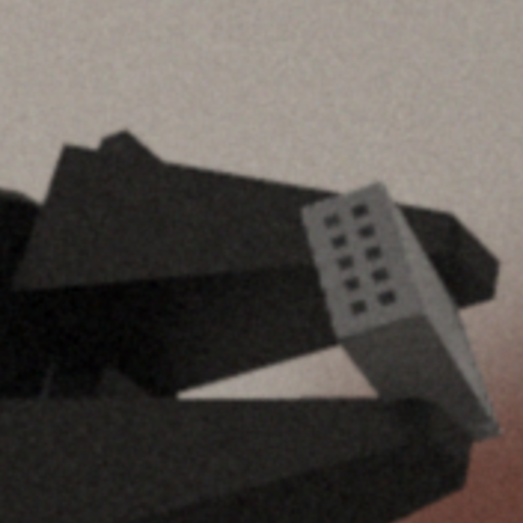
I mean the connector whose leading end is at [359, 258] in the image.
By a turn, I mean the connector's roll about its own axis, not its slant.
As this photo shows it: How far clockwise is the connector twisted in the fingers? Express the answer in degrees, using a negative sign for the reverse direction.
-21
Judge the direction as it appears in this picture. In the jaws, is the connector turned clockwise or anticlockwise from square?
Anticlockwise
